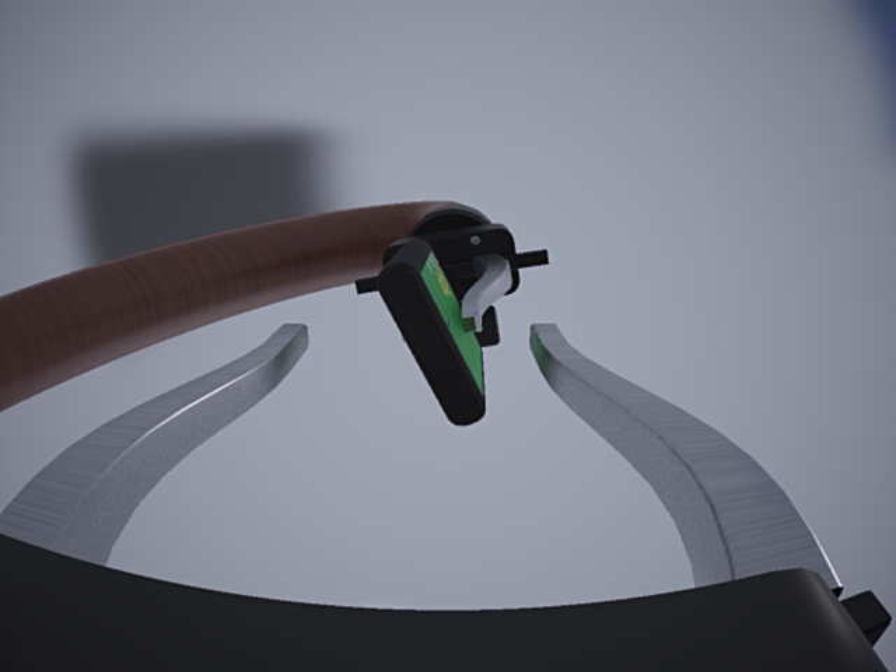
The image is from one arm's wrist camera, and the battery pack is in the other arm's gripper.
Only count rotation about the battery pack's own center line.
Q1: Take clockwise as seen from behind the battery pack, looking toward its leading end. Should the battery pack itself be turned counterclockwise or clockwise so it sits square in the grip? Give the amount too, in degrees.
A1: counterclockwise, 16°

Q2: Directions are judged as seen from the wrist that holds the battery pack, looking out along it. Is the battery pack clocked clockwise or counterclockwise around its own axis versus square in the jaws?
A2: clockwise

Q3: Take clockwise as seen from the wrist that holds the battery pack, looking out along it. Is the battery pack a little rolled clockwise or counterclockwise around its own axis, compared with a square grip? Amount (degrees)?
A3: clockwise, 16°

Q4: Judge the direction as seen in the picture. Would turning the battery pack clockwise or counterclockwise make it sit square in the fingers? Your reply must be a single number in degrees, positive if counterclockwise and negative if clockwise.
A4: -16
